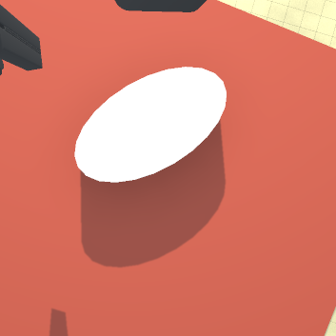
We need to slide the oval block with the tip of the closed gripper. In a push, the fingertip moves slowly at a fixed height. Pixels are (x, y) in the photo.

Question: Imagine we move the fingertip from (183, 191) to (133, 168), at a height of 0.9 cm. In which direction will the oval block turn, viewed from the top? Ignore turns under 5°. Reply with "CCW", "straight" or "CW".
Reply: CW
